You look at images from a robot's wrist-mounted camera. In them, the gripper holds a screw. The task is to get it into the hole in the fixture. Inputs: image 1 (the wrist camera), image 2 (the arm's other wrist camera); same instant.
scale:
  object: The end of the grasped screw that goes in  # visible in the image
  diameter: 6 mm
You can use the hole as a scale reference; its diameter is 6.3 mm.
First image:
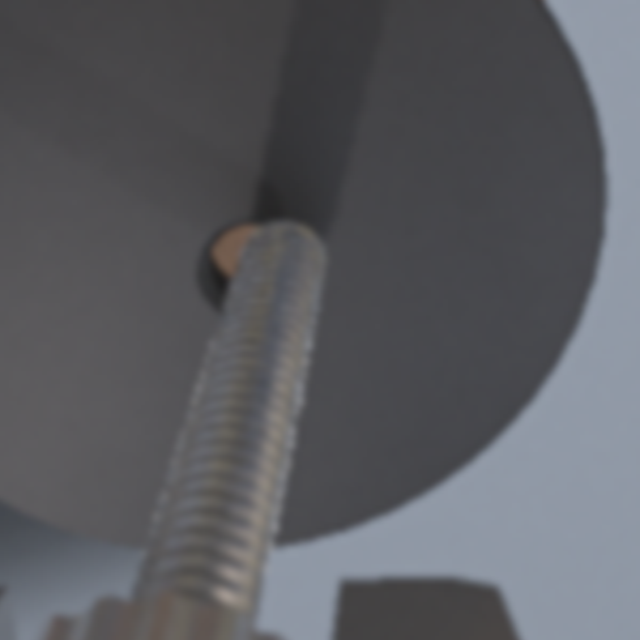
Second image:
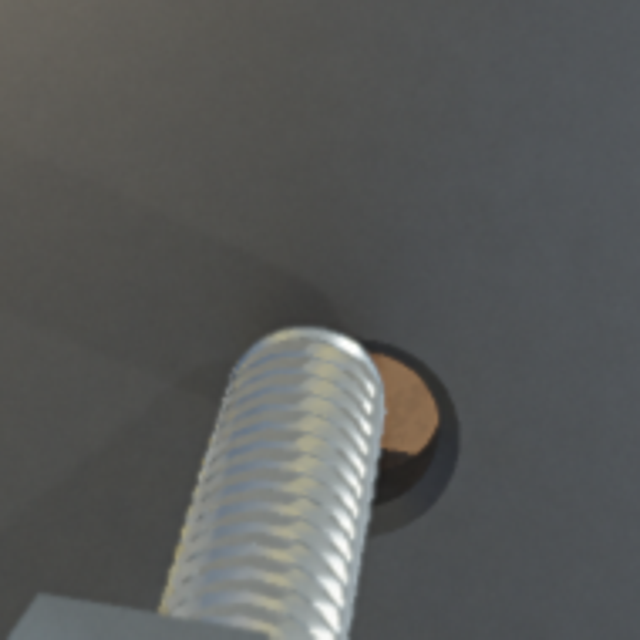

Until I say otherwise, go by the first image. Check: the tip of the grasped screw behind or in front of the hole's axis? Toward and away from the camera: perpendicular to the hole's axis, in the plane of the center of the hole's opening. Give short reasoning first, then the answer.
The first image: tip at x=284, y=257, hole at x=252, y=271
The second image: tip at x=307, y=395, hole at x=356, y=439
Let g be the gap along the axis, d the offset away from the first image's camera, and s the offset to the right in the first image
s ≈ 2.1 mm
In the first image it looks -0.9 mm out along the axis: 0.5 g + 0.87 d - 0.02 s = -0.9
In the second image it looks -2.1 mm across the axis (right is positive): 1.0 d + 0.1 s = -2.1
Solving: g = 2.3 mm, d = -2.3 mm
Answer: in front

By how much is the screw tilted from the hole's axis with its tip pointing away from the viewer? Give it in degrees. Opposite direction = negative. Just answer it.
-1

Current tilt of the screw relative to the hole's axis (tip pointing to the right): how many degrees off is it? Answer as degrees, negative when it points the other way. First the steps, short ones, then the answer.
Tip at x=284, y=257
30 mm back along its center line: x=196, y=599
If it were straight, that would be at x=278, y=592
The difference has a component of 82.3 px to the left
At about 22.18 px/mm, that's 82.3 / 22.18 = 3.7 mm
Its rear end leans asin(3.7 / 30) = 7° that way, so its tip points to the right
Answer: 7
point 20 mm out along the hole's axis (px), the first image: x=241, y=459
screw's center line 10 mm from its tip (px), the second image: x=271, y=548
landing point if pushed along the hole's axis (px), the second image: x=313, y=371
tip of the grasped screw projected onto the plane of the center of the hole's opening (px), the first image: x=284, y=241
